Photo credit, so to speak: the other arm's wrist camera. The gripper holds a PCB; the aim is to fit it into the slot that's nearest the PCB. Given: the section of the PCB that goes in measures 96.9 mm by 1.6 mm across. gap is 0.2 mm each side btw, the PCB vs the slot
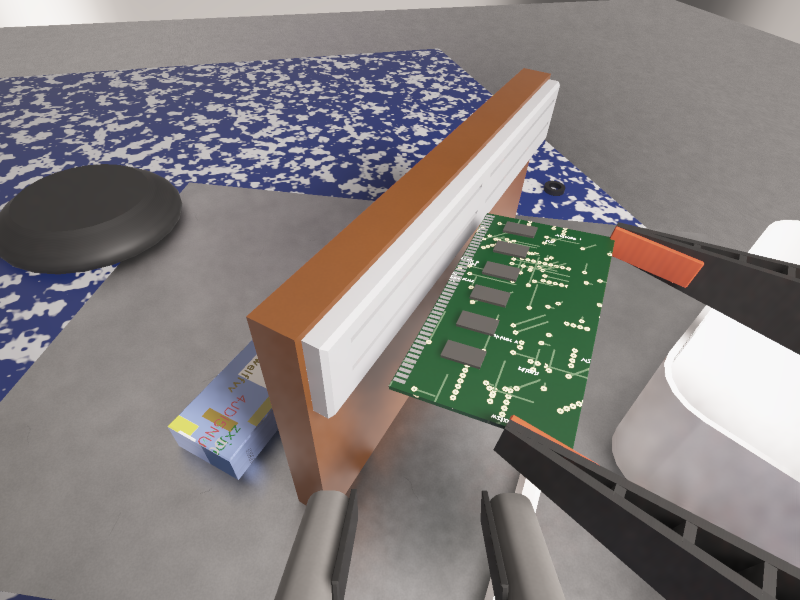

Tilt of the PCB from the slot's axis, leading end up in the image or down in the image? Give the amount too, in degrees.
7 deg down
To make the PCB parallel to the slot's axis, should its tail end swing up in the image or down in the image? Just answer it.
Down
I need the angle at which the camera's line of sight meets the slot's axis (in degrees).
73
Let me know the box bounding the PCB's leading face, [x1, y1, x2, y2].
[391, 215, 484, 382]
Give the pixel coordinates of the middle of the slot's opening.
x=426, y=275
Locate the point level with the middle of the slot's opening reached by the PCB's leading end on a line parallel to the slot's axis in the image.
x=424, y=275
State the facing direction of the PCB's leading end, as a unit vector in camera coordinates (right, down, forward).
[-0.91, -0.25, 0.33]
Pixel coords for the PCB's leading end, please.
x=446, y=284
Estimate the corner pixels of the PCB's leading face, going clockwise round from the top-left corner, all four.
x=484, y=215, x=484, y=219, x=392, y=382, x=391, y=379
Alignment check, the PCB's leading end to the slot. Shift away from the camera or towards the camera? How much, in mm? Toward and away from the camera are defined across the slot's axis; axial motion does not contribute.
1.5 mm away
